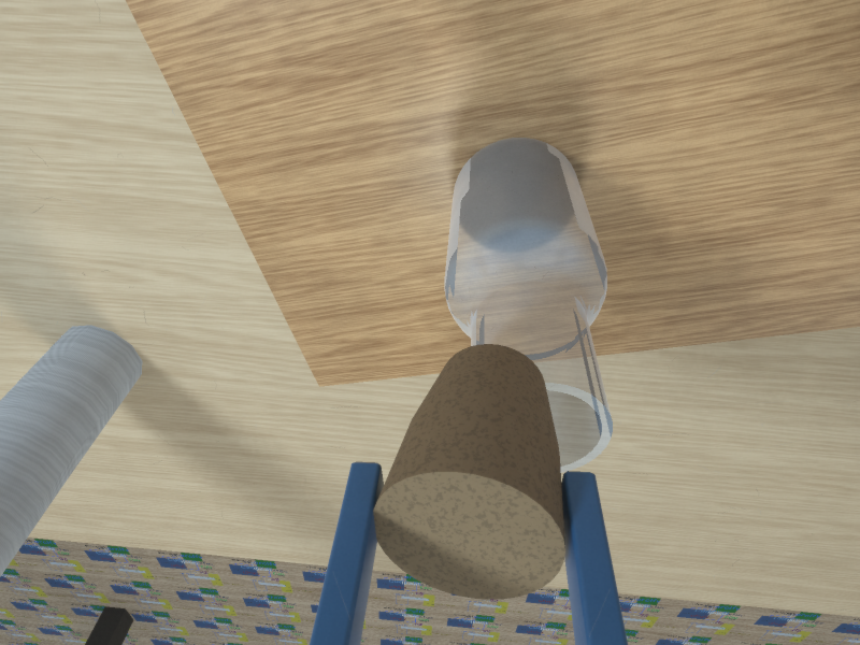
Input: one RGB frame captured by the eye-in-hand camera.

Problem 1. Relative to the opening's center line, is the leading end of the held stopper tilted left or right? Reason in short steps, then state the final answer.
Leading end at (492, 387)
30 mm back along its center line: (476, 478)
If it were straight, that would be at (494, 491)
The difference has a component of 16.3 px left
At about 4.88 px/mm, that's 16.3 / 4.88 = 3.3 mm
Its tail end leans asin(3.3 / 30) = 6° that way, so its leading end points right
=> right
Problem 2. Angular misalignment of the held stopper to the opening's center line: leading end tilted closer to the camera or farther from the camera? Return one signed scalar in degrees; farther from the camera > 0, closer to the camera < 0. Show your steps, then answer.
If it were straight, the held stopper would be seen about 46° from end-on
It's seen about 39° from end-on
Its tail end leans 46 - 39 = 7° closer to the camera, so its leading end points farther from the camera
=> 7
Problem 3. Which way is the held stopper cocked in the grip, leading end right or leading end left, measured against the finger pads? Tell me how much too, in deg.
right, 7 degrees
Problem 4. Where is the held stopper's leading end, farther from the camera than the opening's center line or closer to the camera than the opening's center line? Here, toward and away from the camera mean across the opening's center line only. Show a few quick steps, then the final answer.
Leading end at (492, 387), opening at (539, 432)
Gap along the axis ≈ 3.3 mm
Pushed straight in, it lands at (492, 378)
Its miss has a component of 56.2 px closer to the camera
Scale that way ≈ 2.56 px/mm
Offset = 56.2 / 2.56 = 22.0 mm
=> closer
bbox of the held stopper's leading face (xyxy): [441, 344, 545, 426]
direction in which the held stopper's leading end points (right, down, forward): [0.21, -0.52, 0.83]
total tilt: 10 degrees
